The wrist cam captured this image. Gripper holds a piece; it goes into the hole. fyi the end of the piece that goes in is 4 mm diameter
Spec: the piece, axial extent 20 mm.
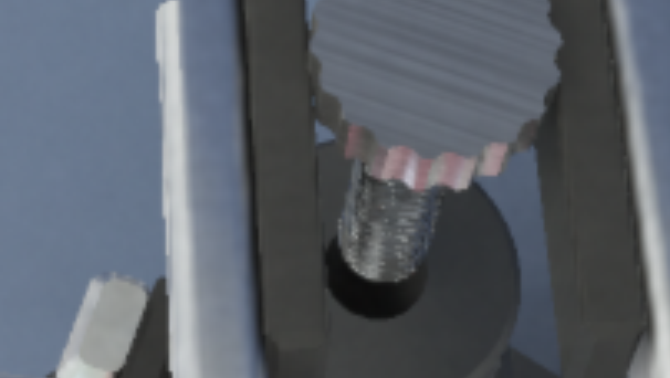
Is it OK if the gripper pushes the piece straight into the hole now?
Yes. It's lined up and straight, so guide it straight in.
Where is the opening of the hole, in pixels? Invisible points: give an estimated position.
(375, 269)
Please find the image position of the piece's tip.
(382, 240)
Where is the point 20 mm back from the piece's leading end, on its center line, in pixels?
(434, 46)
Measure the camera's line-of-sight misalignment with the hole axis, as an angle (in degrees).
21.7°
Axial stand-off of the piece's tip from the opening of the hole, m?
0.0034 m
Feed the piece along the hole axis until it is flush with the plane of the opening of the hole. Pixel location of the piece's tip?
(375, 269)
